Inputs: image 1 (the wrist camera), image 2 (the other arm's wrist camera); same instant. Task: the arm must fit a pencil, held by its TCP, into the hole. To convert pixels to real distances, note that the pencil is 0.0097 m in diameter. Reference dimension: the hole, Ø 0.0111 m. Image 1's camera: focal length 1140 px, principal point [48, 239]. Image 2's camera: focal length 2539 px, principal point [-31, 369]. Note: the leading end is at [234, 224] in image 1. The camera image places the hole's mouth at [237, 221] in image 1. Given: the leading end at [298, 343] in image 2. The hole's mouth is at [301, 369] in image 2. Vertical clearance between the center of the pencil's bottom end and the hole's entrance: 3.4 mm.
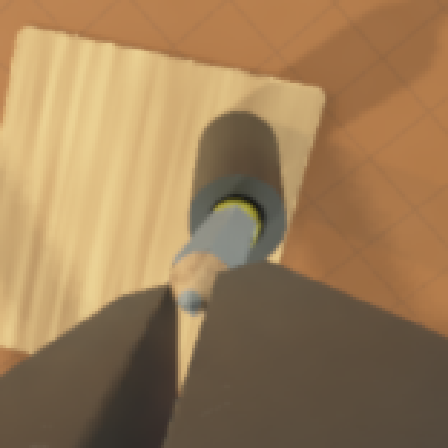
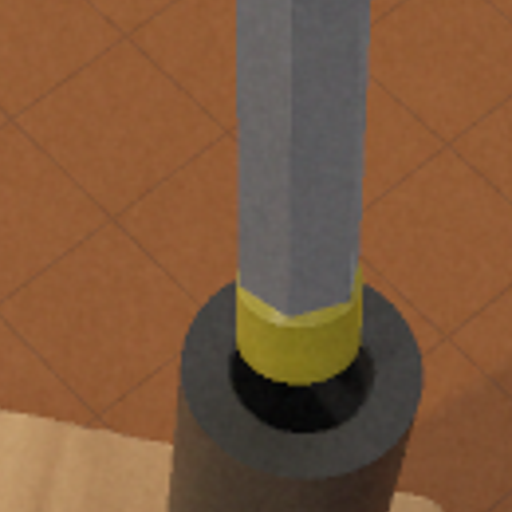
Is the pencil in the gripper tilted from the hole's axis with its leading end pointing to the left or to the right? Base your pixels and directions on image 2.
Right

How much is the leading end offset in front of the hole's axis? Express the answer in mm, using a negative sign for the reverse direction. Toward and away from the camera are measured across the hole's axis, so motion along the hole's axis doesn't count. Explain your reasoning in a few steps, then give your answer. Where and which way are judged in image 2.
Image 2: leading end at [298, 343], hole at [301, 369]
Image 1: leading end at [234, 224], hole at [237, 221]
Let g be the gap along the axis, d the offset away from image 2's camera, and s the offset to the right in image 2
s ≈ -0.6 mm
In image 2 it looks 1.9 mm out along the axis: 0.47 g + 0.88 d = 1.9
In image 1 it looks 0.6 mm out along the axis: 0.31 g - 0.93 d + 0.19 s = 0.6
Solving: g = 3.4 mm, d = 0.4 mm
=> -0.4

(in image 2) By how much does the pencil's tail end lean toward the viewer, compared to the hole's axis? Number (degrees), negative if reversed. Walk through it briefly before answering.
If it were straight, the pencil would be seen about 29° from end-on
It's seen about 40° from end-on
Its tail end leans 40 - 29 = 11° away from the viewer, so its leading end points toward the viewer
=> -11
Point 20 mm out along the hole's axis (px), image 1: [236, 256]
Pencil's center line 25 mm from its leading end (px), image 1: [224, 241]
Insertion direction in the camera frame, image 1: [0.16, -0.32, 0.93]
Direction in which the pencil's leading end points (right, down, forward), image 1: [0.22, -0.13, 0.97]
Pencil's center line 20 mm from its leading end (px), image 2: [301, 168]
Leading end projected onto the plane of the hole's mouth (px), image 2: [294, 363]
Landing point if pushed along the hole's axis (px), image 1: [234, 219]

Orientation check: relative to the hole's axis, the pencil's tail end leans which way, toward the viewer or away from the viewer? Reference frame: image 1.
Toward

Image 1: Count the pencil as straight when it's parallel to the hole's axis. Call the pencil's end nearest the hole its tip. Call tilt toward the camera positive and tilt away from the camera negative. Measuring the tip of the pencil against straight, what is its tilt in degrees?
-12°
